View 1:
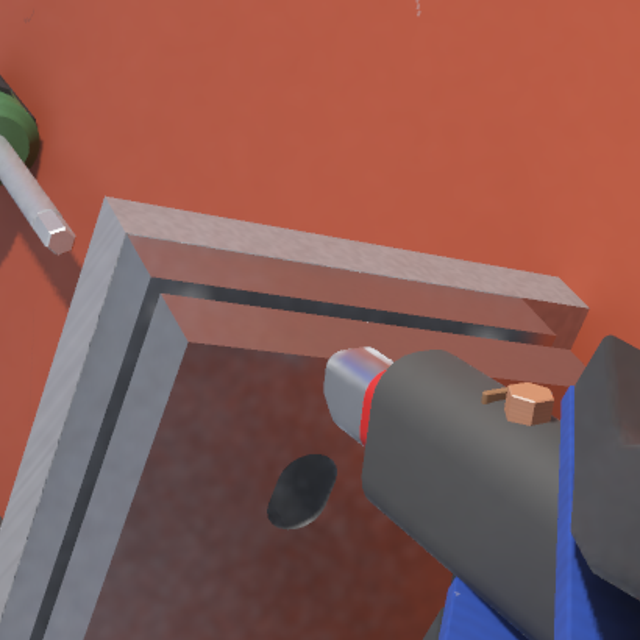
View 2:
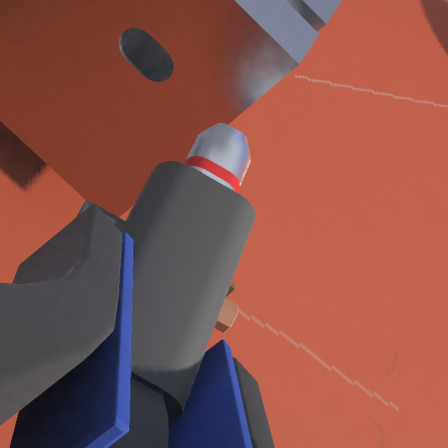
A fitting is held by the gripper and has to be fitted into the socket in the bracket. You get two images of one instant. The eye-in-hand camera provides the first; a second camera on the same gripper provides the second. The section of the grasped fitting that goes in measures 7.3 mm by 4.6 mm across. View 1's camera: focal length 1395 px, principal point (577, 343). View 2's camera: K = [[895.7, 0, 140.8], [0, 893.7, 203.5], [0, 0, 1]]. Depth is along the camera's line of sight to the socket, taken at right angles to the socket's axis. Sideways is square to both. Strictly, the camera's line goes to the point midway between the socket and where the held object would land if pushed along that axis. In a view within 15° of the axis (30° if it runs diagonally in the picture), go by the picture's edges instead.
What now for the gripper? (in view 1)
Swing the fitting's rear end 12° left, pivoting on its tip. Twist it 10° clockwise, as seen from its rear end. Move the fitting 8 mm left and 12 mm away from the camera. Then guide it straight in.
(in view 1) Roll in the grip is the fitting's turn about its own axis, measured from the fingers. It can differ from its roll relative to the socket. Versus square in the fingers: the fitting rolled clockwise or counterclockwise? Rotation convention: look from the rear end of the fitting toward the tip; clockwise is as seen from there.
Counterclockwise
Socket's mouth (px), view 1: (302, 492)
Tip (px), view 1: (340, 375)
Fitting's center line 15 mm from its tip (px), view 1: (445, 453)
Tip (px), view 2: (230, 135)
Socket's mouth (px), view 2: (146, 55)
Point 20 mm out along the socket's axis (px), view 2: (69, 138)
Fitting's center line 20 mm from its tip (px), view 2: (174, 258)
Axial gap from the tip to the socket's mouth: 4 mm
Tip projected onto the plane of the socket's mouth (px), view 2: (241, 119)
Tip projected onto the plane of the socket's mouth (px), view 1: (323, 351)
